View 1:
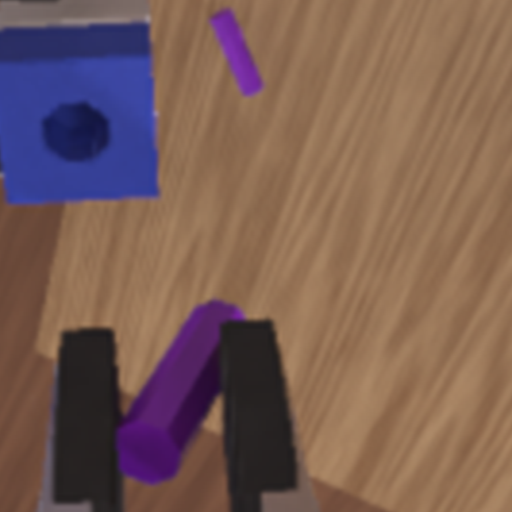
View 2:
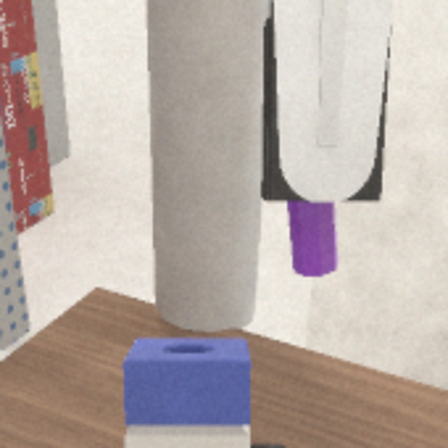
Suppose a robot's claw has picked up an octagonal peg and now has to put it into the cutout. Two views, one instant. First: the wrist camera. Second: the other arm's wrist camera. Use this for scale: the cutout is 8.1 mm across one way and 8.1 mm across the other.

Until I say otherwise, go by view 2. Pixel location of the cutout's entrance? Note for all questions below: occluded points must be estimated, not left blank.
(189,348)
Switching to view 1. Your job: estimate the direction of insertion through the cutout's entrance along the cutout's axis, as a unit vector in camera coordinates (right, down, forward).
[-0.06, -0.61, 0.79]
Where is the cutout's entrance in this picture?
(76,134)
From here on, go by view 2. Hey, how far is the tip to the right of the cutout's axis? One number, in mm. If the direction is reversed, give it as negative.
21.9
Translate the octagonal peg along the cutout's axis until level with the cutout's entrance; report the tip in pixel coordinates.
(313,332)
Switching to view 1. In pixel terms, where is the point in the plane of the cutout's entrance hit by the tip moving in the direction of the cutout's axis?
(214,275)
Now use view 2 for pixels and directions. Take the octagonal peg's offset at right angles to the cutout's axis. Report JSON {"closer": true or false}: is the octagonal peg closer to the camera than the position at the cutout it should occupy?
{"closer": false}
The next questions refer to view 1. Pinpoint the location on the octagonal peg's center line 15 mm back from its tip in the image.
(185,385)
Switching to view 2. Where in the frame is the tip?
(315,266)
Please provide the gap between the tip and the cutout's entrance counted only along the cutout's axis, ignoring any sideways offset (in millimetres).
12.0
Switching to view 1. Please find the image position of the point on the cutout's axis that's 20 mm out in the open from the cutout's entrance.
(71,217)
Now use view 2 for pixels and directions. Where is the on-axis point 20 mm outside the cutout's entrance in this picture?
(188,224)
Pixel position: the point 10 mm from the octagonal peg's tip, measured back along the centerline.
(311,214)
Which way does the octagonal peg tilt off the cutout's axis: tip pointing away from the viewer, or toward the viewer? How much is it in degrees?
20.0° away
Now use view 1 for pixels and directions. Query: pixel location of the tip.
(219,327)
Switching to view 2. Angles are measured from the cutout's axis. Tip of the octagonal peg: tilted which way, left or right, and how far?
7.3° to the right
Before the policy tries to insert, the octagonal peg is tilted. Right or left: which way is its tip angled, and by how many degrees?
Right, 7.3 degrees
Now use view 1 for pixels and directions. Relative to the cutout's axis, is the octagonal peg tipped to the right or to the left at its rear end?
Left
